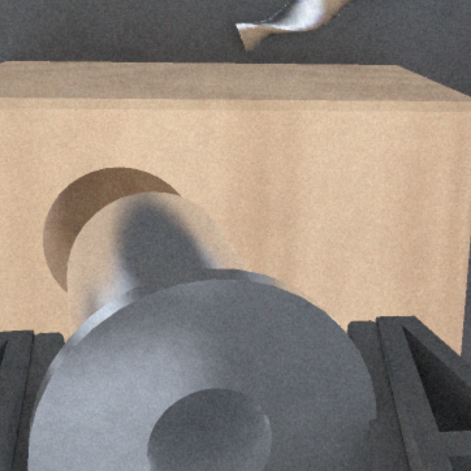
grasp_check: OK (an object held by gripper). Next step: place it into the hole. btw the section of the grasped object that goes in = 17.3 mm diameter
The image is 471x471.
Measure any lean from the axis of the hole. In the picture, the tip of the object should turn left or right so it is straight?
right
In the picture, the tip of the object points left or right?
left
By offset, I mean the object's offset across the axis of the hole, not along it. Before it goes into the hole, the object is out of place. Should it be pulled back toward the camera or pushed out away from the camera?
Pushed out
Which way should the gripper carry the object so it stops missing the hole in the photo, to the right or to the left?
It should carry it to the left.
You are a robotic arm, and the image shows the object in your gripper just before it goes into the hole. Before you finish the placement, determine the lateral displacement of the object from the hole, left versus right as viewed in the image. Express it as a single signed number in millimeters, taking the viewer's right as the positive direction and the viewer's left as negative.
+4 mm
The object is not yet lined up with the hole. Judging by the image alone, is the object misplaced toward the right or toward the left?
Toward the right
